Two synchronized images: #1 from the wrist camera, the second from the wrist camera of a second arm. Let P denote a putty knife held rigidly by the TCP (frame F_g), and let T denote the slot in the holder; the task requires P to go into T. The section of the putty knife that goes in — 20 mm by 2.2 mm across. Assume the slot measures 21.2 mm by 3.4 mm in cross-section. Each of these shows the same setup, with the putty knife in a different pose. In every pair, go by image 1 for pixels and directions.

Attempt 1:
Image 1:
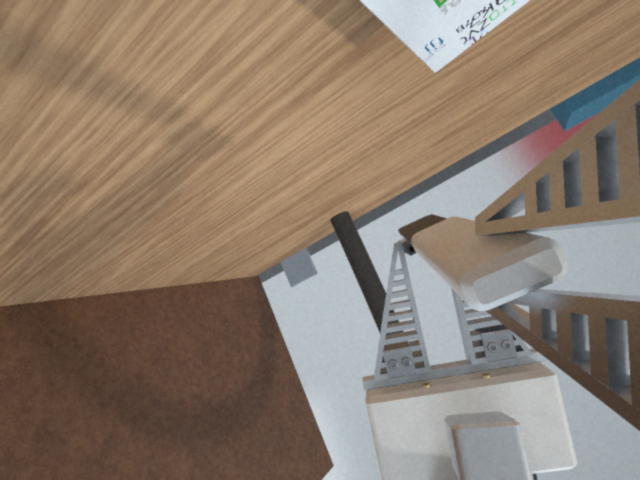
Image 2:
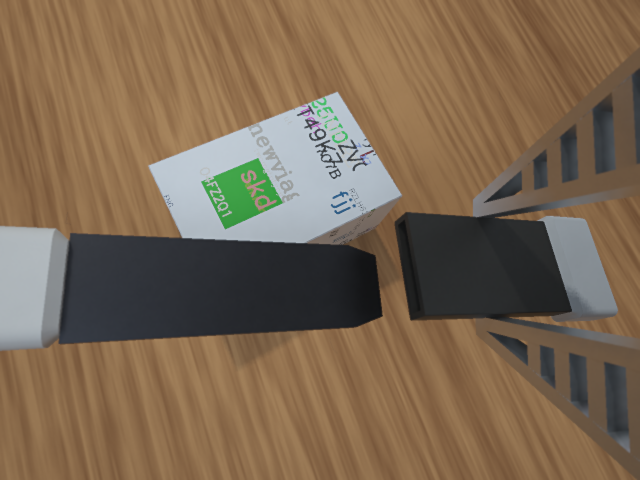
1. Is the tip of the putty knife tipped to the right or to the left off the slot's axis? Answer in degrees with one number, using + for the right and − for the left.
-1

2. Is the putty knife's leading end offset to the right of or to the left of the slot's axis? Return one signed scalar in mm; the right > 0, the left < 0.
-7.5

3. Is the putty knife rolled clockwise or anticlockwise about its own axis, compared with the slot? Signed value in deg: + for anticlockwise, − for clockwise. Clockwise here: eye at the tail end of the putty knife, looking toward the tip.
-5

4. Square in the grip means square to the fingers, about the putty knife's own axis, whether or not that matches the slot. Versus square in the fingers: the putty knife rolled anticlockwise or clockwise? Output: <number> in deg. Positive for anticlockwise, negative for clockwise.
24

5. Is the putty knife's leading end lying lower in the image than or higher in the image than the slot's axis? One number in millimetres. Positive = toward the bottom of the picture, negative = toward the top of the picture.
-10.4

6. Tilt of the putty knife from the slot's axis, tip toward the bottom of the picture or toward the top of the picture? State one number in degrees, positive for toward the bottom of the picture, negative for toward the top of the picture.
-6
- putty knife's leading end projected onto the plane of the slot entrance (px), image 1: [413, 222]

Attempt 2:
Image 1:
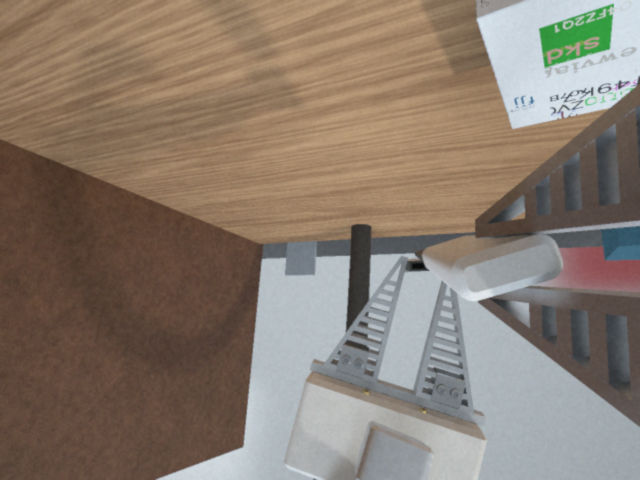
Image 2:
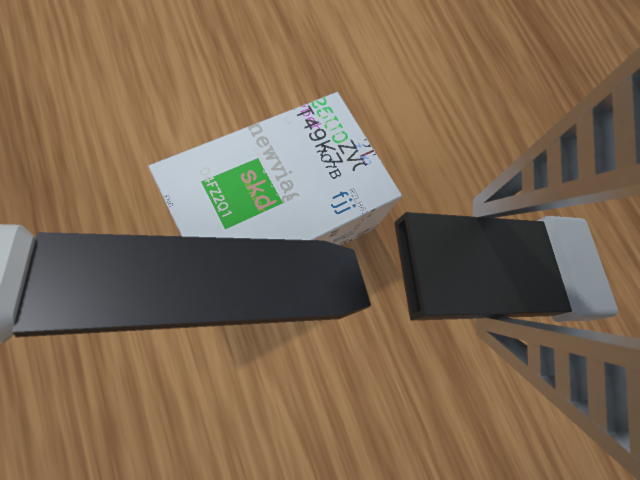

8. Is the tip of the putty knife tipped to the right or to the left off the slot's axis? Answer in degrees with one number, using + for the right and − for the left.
2

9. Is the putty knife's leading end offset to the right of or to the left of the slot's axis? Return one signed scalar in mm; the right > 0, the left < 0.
-0.6

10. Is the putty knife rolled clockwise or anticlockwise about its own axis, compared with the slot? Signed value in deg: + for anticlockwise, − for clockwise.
15

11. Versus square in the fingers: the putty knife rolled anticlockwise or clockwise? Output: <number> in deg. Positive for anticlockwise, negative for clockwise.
17

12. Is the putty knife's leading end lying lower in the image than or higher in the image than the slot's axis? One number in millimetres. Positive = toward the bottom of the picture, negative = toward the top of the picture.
-9.8

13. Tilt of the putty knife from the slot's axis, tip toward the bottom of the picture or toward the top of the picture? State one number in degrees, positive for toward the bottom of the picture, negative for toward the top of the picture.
-4
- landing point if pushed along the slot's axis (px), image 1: [429, 248]

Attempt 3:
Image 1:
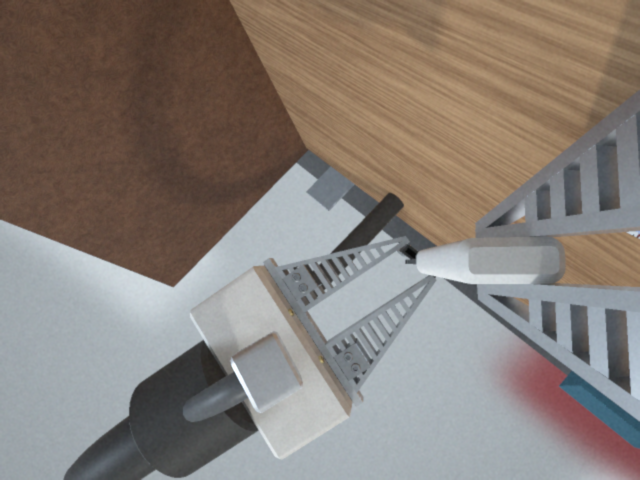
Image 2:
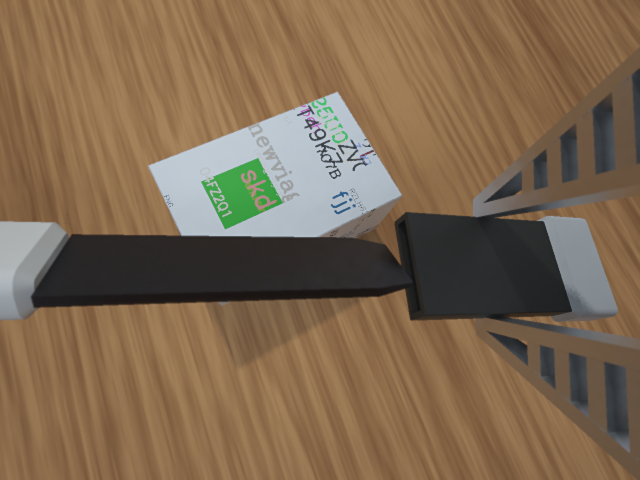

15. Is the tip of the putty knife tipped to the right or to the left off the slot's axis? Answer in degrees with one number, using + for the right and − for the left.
-2

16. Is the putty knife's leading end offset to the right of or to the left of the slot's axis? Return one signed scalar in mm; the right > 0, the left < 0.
-0.1

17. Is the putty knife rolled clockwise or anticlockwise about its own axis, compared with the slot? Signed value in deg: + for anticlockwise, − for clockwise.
39

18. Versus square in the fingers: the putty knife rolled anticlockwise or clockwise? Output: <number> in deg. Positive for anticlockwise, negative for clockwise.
0

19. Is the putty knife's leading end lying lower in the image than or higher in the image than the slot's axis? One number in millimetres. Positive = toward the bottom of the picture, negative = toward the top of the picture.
0.3

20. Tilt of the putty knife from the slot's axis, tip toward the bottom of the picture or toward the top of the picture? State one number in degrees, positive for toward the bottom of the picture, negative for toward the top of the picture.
3
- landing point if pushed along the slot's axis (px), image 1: [421, 261]

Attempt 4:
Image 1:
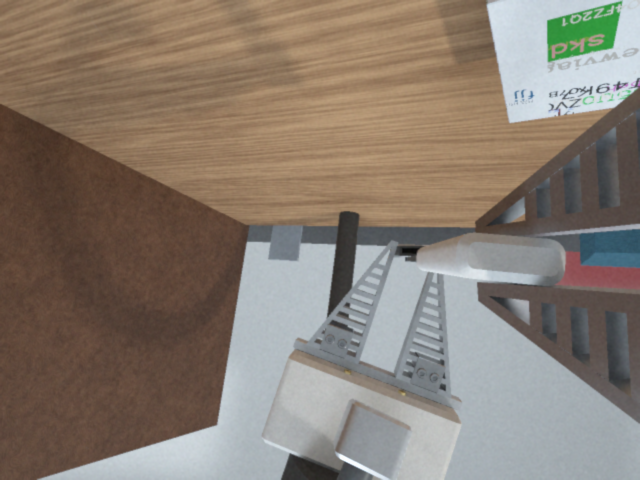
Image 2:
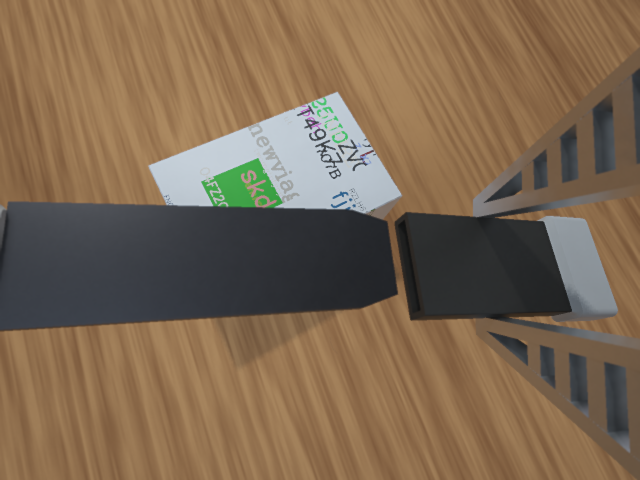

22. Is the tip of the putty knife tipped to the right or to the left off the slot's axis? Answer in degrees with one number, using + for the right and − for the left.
2

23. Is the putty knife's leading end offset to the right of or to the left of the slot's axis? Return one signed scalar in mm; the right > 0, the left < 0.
-0.4

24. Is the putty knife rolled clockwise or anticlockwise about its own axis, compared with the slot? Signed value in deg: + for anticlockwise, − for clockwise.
-4

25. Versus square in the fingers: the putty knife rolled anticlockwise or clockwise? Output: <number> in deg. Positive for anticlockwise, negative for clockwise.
-6

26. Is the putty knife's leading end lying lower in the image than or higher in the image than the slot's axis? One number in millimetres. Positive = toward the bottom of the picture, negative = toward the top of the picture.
5.7

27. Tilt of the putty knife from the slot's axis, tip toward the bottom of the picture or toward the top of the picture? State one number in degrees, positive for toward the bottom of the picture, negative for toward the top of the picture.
1
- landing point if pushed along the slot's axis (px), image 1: [419, 260]

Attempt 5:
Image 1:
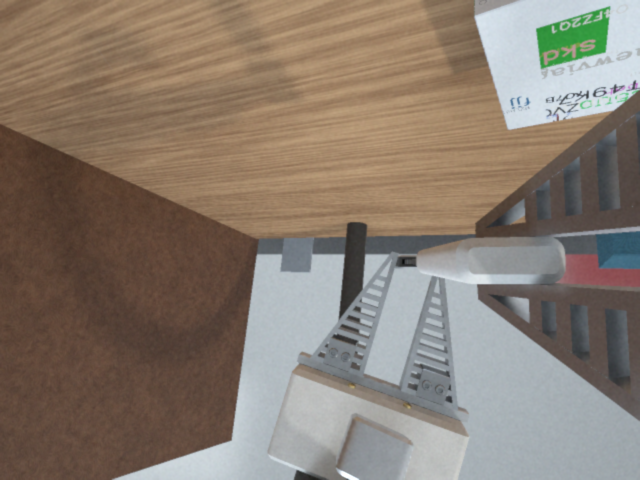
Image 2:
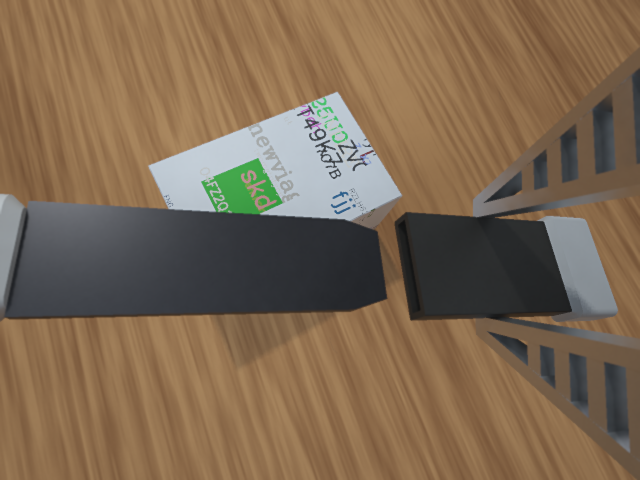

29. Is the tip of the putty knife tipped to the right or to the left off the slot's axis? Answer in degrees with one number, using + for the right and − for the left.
0

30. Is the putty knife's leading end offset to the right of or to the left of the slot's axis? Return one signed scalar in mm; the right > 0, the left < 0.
0.0

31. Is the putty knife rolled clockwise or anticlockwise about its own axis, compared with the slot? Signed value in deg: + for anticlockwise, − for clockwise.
0

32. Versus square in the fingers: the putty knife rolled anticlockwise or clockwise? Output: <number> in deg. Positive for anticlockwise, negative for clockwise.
0

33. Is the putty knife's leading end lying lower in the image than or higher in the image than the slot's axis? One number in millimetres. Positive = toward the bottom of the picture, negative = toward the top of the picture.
0.0

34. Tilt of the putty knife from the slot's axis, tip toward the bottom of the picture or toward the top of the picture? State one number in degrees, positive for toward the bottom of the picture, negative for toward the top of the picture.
0
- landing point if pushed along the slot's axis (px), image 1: [420, 261]

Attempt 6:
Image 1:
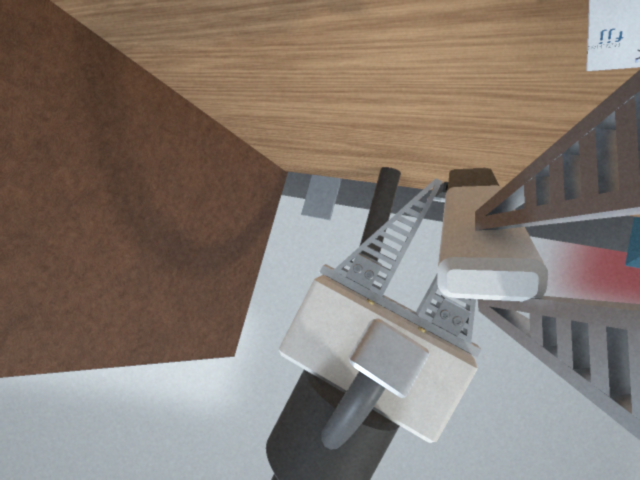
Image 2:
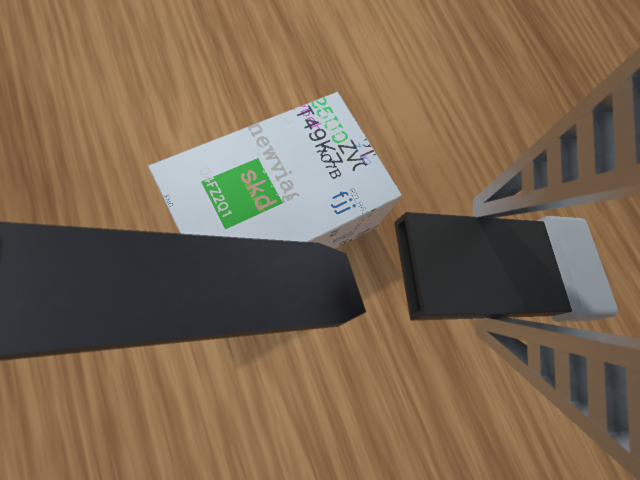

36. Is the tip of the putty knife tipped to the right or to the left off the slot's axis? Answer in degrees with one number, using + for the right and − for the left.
8

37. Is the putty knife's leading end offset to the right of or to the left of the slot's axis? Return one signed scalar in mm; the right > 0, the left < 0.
0.3

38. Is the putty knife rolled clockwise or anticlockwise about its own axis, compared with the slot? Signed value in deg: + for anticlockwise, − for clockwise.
11

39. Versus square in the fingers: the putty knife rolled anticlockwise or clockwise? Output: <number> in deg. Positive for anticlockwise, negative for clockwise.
-2

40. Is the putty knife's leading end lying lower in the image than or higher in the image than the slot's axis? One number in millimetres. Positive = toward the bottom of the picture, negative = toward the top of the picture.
-10.1

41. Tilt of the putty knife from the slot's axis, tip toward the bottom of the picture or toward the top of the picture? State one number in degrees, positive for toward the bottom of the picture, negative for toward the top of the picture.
-17
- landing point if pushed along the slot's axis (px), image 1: [466, 171]
